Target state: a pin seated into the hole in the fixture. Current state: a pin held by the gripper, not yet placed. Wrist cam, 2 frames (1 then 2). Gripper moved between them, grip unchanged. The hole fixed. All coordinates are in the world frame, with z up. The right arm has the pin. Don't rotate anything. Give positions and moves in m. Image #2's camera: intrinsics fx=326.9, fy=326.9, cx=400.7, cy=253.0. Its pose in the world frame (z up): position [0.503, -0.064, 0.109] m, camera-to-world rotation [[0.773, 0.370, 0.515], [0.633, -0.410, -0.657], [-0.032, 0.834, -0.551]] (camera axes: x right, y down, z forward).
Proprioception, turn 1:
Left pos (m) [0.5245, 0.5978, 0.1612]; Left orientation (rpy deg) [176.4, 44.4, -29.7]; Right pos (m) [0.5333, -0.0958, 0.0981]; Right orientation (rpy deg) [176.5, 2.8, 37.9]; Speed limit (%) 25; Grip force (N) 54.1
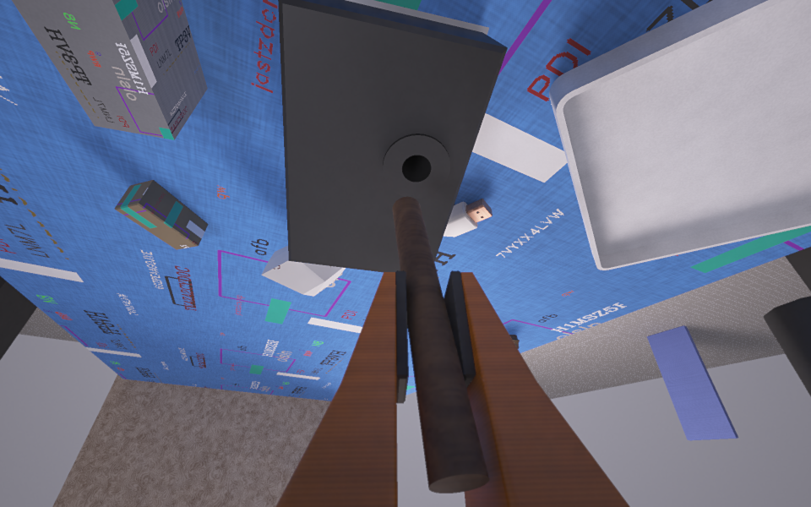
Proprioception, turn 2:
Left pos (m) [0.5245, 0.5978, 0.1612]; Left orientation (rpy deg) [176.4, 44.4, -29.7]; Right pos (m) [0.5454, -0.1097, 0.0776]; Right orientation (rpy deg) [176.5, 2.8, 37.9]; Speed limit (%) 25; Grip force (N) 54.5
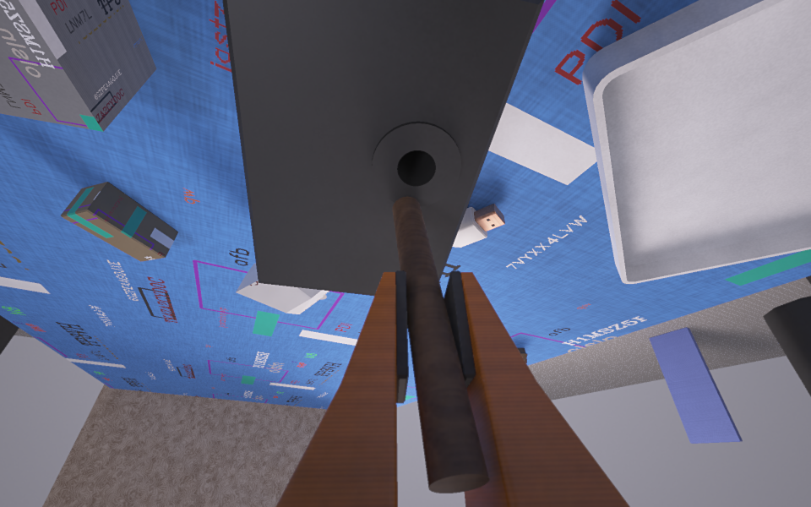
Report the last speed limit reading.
25%
